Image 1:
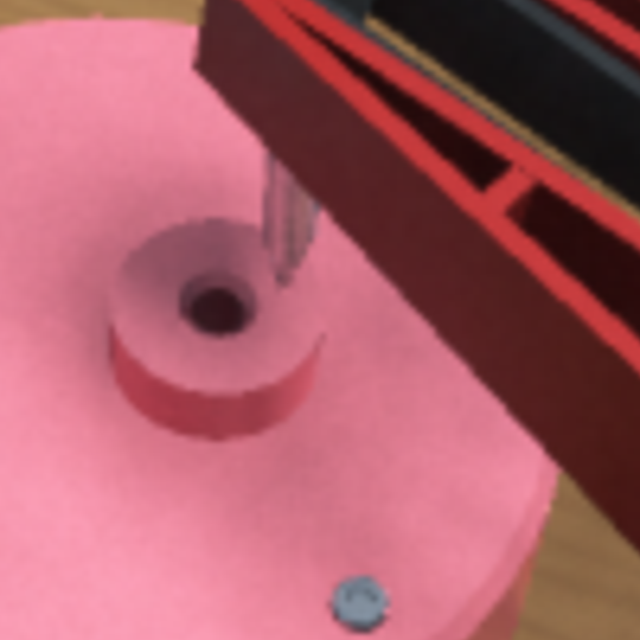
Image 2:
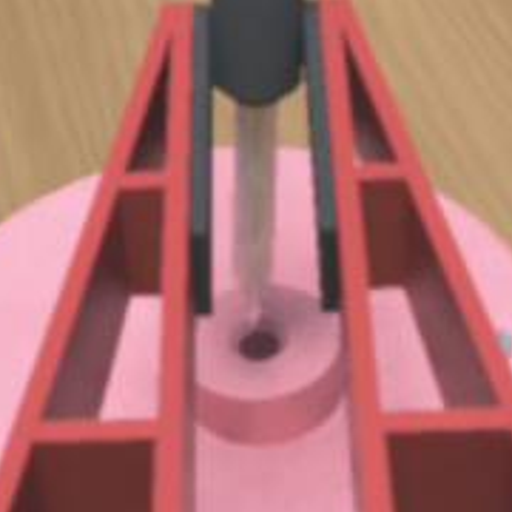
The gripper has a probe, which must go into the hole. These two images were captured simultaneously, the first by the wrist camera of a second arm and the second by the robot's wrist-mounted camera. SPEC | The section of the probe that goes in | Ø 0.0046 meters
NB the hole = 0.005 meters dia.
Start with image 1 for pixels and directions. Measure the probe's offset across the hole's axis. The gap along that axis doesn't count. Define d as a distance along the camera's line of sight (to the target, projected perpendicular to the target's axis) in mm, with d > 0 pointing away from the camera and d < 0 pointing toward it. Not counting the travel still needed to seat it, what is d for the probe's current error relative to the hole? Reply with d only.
-4
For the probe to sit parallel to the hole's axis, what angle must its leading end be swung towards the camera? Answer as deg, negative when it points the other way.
-8.2
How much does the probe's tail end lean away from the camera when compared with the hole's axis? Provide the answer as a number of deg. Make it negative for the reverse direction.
8.2
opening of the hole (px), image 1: [218, 304]
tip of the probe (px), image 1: [283, 288]
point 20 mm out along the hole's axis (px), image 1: [229, 163]
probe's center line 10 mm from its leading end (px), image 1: [291, 203]
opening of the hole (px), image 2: [258, 339]
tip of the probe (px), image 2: [252, 324]
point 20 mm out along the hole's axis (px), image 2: [241, 206]
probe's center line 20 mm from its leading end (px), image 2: [254, 171]
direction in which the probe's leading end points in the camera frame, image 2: [0.01, 0.89, 0.45]
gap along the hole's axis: 9 mm
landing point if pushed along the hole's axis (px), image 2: [259, 381]
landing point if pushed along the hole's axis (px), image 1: [276, 347]
